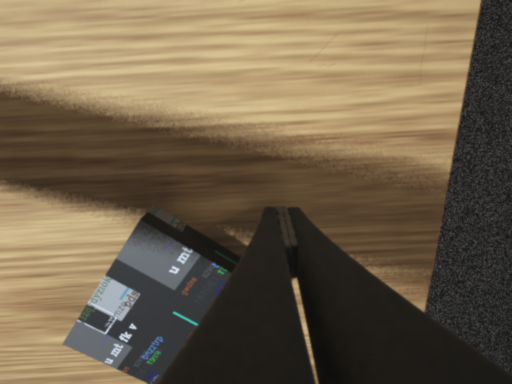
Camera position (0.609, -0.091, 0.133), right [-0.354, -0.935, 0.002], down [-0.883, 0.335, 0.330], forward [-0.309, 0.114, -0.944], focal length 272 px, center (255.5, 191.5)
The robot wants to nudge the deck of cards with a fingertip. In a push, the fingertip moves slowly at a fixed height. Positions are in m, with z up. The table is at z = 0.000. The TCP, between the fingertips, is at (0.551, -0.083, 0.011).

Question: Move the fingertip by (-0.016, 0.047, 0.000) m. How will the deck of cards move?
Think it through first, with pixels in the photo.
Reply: The push goes from (281, 219) to (207, 273).
In the photo, it goes mostly left.
The center of mass is at (160, 304).
The push's line passes through the center of mass.
Pushing left, through the center of mass, slides it with almost no turn.
Answer: It slides along with almost no turn.
